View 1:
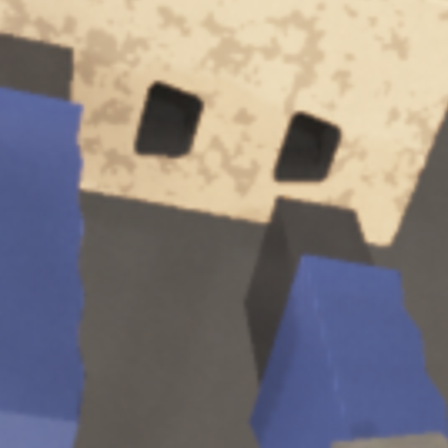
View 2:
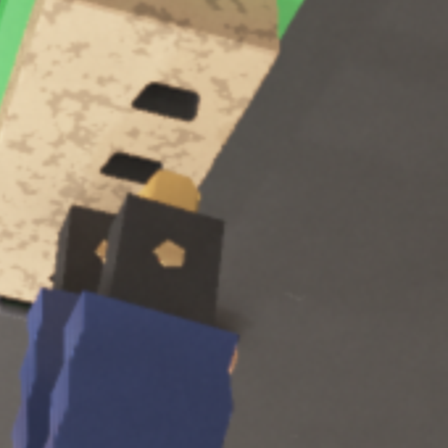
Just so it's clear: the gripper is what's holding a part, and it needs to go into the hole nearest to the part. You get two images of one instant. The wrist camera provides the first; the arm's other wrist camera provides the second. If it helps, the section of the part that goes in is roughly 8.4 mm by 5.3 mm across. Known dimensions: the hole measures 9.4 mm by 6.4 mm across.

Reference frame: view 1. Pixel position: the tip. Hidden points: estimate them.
(289, 220)
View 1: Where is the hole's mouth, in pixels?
(308, 151)
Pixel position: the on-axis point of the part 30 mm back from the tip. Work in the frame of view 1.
(333, 393)
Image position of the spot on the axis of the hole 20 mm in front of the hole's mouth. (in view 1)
(331, 260)
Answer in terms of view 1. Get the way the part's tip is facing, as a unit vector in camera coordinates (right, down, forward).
[-0.13, -0.62, 0.77]
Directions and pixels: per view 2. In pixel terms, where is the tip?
(172, 180)
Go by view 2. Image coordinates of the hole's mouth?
(168, 101)
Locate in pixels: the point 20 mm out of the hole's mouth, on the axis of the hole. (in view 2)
(163, 219)
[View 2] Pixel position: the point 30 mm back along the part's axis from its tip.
(143, 380)
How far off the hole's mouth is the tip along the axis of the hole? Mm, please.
11.1 mm
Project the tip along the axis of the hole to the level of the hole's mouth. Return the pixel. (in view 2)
(175, 117)
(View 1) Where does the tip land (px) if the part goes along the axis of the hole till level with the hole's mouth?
(278, 161)
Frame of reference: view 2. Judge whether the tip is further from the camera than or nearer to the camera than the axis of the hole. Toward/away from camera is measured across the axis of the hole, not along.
Further
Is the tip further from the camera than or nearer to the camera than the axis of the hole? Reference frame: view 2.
Further
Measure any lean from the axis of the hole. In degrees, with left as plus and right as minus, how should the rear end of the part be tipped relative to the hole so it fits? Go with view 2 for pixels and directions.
-5°
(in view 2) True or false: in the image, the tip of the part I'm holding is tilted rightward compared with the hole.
True
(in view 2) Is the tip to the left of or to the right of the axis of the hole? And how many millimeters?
Right, 1.0 mm
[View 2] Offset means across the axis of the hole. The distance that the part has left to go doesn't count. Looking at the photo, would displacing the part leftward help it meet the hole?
Yes
